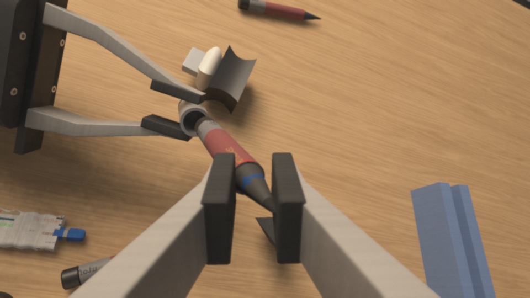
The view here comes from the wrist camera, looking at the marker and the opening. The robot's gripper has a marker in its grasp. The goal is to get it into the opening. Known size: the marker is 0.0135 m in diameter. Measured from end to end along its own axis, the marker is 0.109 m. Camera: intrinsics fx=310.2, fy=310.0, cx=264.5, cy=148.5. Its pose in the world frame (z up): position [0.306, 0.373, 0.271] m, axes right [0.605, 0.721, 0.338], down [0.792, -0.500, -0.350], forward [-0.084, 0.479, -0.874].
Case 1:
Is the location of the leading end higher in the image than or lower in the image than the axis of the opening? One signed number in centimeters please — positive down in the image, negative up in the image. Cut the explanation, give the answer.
0.06
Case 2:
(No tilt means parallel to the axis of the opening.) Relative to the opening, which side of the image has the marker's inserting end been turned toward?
Left
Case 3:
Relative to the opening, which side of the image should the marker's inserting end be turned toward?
Right
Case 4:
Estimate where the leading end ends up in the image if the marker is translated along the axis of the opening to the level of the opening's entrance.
[203, 122]
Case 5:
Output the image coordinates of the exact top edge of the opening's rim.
[194, 110]
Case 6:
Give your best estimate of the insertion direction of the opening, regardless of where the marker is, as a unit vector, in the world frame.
[-0.48, 0.39, -0.78]
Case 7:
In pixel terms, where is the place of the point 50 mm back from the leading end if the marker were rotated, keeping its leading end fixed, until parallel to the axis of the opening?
[217, 154]
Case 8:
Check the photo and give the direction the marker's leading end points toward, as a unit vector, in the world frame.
[-0.52, 0.31, -0.79]
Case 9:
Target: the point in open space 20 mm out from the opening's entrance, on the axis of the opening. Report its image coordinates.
[198, 130]
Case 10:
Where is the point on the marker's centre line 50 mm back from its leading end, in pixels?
[226, 152]
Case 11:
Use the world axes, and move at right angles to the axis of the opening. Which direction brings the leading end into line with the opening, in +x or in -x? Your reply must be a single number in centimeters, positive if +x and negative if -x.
-0.30
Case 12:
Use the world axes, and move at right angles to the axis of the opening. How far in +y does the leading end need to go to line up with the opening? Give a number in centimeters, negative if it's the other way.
-0.42
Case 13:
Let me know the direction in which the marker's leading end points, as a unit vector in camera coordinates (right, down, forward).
[-0.36, -0.29, 0.89]
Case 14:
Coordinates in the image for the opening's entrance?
[195, 122]
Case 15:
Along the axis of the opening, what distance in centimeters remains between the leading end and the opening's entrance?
Can't tell exactly when looking along the axis: roughly 0.40 to 2.50 cm. A look from the side would help.
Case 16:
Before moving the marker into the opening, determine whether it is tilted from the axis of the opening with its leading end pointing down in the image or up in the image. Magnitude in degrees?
0 deg
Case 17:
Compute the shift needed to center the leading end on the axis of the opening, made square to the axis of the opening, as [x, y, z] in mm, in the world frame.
[-3.0, -4.2, -0.3]
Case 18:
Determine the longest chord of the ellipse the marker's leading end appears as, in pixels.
19 px
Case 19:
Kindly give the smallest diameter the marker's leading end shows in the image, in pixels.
18 px
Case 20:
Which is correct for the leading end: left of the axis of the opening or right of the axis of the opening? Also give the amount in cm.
Right, 0.51 cm
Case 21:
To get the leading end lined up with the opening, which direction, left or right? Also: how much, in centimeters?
Left, 0.51 cm
